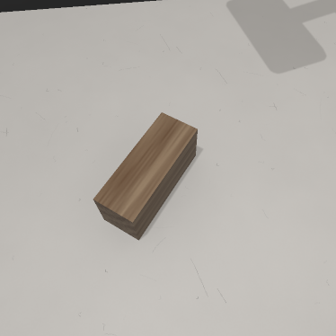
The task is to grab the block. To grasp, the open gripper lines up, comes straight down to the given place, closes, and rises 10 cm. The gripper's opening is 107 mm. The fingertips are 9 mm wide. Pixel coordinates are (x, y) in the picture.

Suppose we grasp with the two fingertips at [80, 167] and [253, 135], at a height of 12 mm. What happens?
It's held firmly, and lifts cleanly.
